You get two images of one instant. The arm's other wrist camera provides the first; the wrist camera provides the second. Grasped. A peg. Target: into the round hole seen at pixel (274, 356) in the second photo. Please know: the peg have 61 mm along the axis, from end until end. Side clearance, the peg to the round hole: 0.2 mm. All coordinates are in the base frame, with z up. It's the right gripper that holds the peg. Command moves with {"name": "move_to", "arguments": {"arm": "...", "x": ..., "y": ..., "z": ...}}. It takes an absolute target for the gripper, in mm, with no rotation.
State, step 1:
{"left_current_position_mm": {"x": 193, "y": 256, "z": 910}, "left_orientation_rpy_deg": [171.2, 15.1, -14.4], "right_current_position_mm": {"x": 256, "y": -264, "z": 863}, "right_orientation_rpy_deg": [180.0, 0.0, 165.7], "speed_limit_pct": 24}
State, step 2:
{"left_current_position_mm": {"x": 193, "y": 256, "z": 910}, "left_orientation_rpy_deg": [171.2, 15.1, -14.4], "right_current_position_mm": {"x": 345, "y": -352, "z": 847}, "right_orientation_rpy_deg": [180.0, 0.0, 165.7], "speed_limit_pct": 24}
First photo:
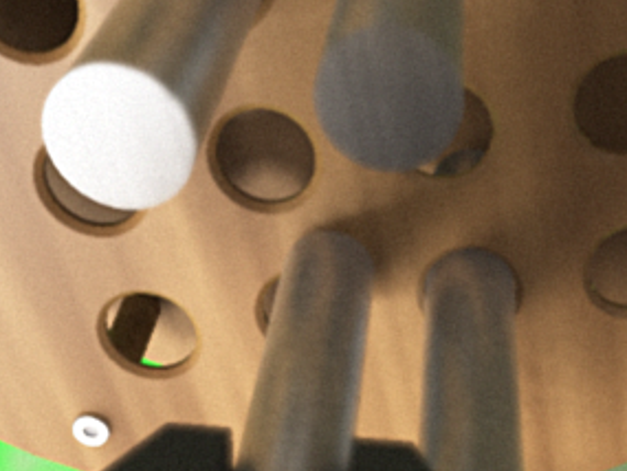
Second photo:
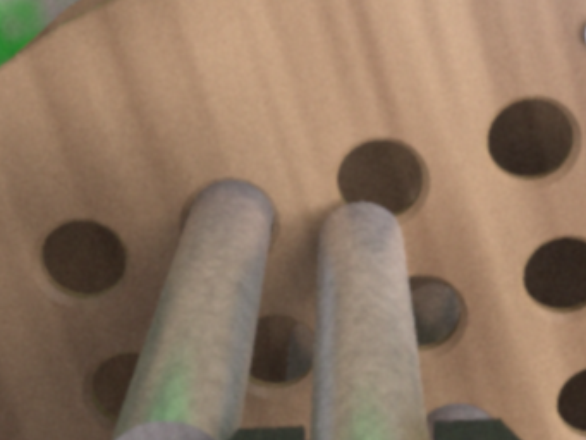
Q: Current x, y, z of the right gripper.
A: {"x": 345, "y": -352, "z": 847}

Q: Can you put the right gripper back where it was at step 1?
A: {"name": "move_to", "arguments": {"arm": "right", "x": 256, "y": -264, "z": 863}}

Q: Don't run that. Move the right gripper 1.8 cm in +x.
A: {"name": "move_to", "arguments": {"arm": "right", "x": 363, "y": -352, "z": 847}}

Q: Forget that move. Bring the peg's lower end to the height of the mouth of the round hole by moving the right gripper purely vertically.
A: {"name": "move_to", "arguments": {"arm": "right", "x": 345, "y": -352, "z": 846}}
